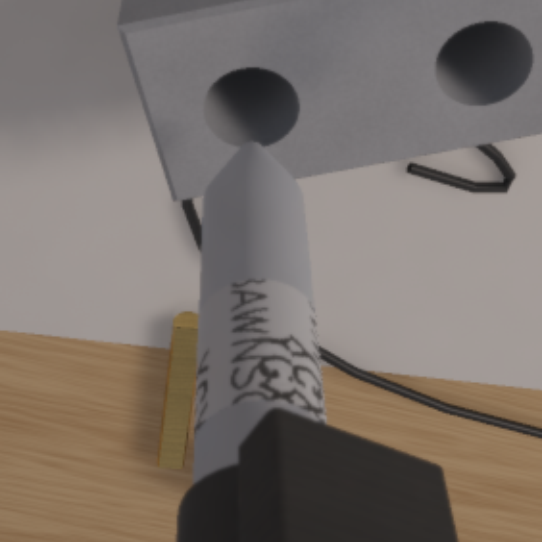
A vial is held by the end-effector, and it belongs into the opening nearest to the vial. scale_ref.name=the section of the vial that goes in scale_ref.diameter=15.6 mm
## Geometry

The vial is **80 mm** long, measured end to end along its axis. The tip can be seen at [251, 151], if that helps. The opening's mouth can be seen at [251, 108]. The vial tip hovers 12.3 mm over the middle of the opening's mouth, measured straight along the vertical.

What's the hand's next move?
It's lined up and straight, so guide it straight in.
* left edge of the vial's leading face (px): [239, 151]
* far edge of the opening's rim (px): [253, 148]
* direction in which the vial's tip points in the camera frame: [-0.03, -0.53, 0.85]
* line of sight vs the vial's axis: 35°
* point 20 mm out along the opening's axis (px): [254, 177]
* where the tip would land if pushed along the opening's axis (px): [249, 110]
